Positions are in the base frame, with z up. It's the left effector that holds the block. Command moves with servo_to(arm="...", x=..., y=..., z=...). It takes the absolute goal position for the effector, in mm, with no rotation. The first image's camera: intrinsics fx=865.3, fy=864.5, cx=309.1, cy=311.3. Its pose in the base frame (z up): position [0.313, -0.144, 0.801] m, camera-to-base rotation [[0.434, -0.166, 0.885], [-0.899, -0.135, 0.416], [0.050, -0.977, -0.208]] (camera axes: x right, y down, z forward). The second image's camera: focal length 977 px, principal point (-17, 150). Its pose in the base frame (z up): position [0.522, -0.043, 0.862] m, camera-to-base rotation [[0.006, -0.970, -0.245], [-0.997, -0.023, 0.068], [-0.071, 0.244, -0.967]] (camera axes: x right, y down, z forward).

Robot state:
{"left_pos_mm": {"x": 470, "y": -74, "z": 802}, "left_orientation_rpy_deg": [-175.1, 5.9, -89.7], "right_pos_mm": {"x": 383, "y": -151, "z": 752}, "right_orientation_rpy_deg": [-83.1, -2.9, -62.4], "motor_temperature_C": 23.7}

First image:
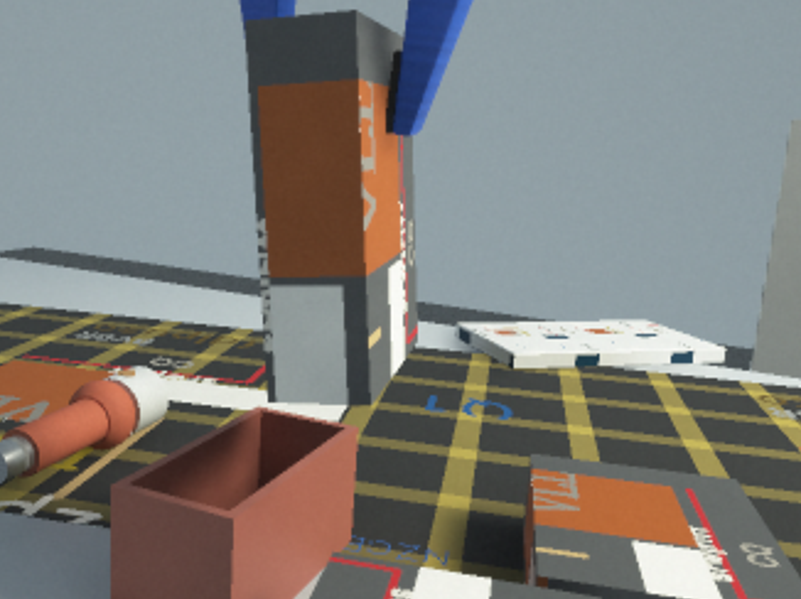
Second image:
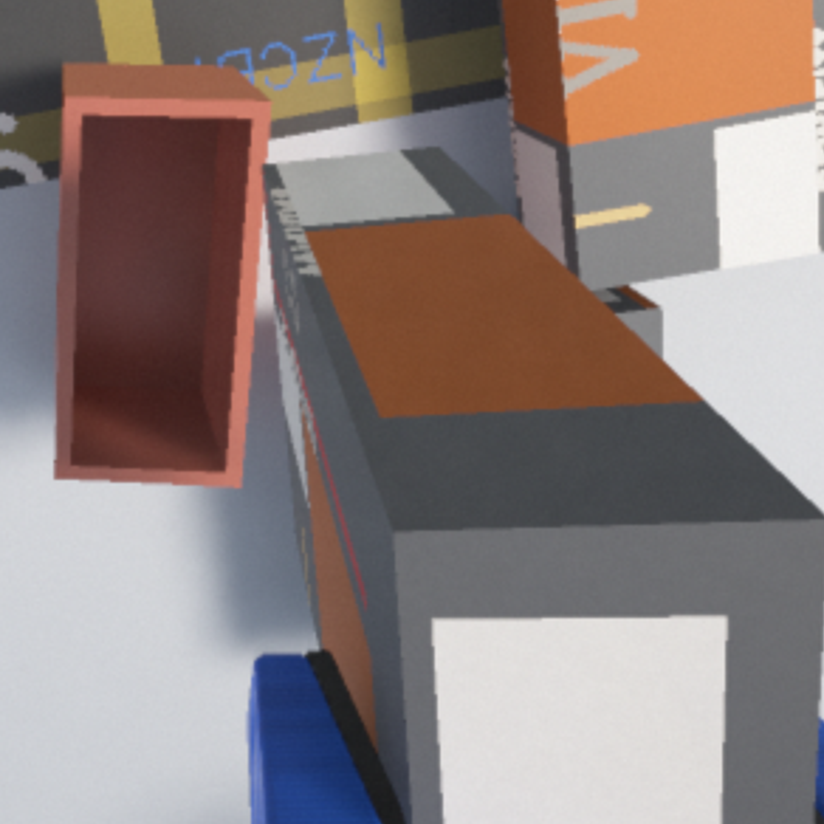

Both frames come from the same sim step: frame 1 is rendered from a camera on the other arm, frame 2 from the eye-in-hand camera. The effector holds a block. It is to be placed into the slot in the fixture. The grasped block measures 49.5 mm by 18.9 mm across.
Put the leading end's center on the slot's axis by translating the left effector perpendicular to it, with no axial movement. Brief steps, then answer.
Now at {"x": 470, "y": -74, "z": 802}
Move by {"x": -3, "y": 22, "z": 0}
x: 470 - 3 = 467
y: -74 + 22 = -52
z: 802 + 0 = 802
Answer: servo_to(arm="left", x=467, y=-52, z=802)
